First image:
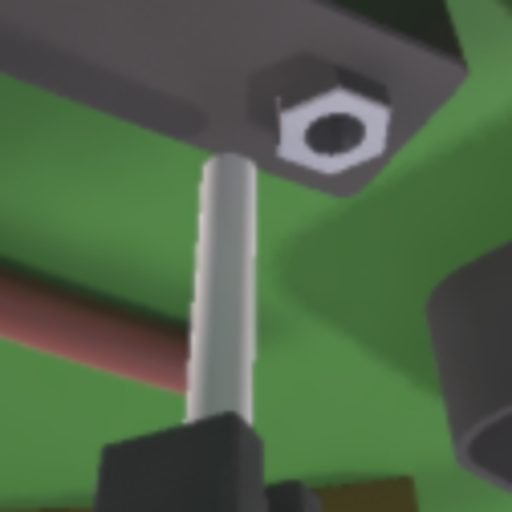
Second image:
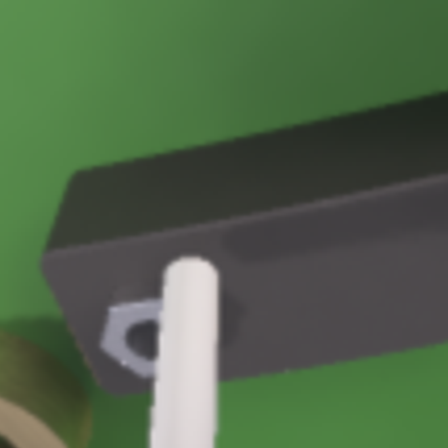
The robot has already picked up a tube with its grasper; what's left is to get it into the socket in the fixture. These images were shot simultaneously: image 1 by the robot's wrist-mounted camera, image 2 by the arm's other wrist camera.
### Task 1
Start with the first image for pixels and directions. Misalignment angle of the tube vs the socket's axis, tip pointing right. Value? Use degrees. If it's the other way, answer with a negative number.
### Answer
4.3
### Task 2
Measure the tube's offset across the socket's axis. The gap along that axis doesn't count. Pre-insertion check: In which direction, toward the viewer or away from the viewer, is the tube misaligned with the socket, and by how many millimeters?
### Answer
Away from the viewer, 3.2 mm
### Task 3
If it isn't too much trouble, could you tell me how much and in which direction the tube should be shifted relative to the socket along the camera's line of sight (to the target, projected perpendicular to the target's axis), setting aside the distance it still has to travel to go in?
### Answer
3.2 mm toward the camera
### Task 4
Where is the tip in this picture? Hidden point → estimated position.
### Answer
(229, 172)
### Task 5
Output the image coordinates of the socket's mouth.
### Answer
(334, 134)
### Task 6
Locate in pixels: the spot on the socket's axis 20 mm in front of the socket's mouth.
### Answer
(355, 258)
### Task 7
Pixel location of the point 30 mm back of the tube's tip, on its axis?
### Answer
(221, 365)
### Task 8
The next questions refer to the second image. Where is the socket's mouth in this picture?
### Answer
(153, 341)
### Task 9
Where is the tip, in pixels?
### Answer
(191, 279)
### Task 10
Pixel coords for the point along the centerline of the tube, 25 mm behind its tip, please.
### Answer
(184, 413)
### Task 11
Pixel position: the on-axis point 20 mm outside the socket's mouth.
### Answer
(131, 447)
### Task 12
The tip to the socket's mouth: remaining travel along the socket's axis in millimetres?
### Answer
1.4 mm
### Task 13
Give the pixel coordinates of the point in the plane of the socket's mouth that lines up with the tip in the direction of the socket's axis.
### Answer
(192, 272)
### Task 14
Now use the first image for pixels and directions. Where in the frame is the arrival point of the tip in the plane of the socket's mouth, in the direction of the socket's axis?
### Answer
(229, 164)
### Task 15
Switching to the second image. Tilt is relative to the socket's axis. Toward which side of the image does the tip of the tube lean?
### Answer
Left
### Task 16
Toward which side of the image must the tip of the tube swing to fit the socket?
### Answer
Right
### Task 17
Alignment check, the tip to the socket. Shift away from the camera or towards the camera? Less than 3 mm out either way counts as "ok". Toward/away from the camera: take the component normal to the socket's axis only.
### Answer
away
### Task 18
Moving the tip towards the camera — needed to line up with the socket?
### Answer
no
